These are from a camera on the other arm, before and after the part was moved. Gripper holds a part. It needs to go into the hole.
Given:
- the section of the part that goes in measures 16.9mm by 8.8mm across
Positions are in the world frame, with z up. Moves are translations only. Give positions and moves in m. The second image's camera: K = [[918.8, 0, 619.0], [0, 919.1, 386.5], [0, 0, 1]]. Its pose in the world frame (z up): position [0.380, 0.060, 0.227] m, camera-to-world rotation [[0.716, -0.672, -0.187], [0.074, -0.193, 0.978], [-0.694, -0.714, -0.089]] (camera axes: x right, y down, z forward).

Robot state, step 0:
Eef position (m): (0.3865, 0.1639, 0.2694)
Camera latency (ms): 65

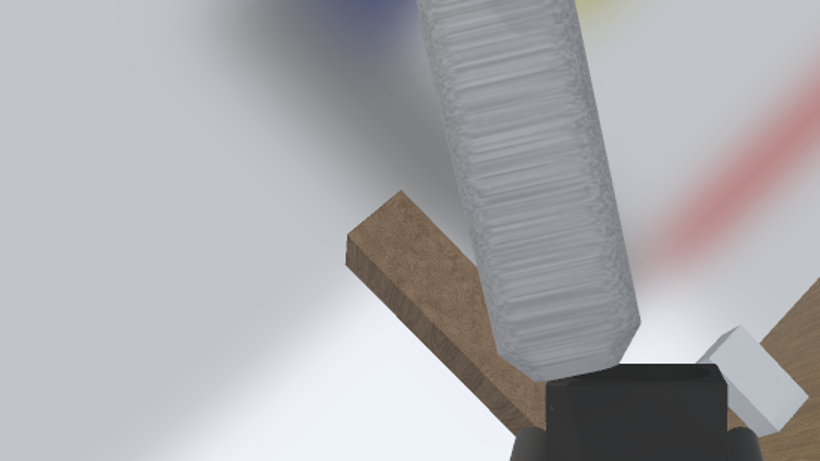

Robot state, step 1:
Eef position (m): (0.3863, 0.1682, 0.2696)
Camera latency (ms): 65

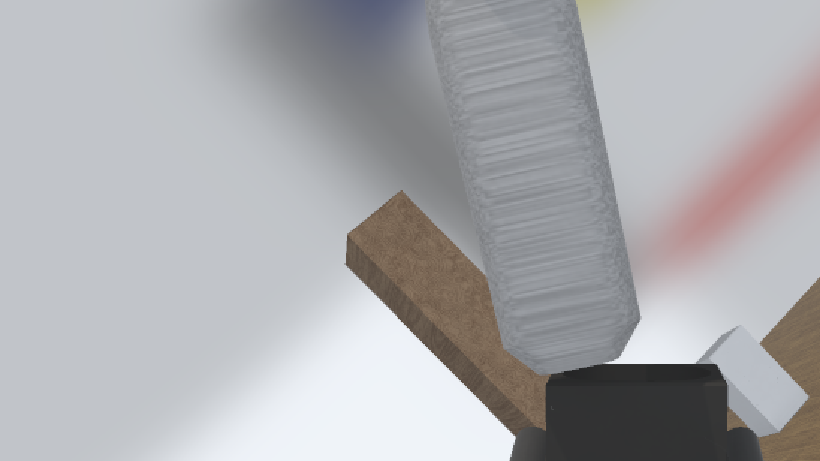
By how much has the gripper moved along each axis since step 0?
(-0.0002, 0.0043, 0.0002)
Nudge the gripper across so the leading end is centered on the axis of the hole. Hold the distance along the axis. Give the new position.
(0.3908, 0.1792, 0.2652)
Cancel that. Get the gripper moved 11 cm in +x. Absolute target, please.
(0.4963, 0.1682, 0.2696)
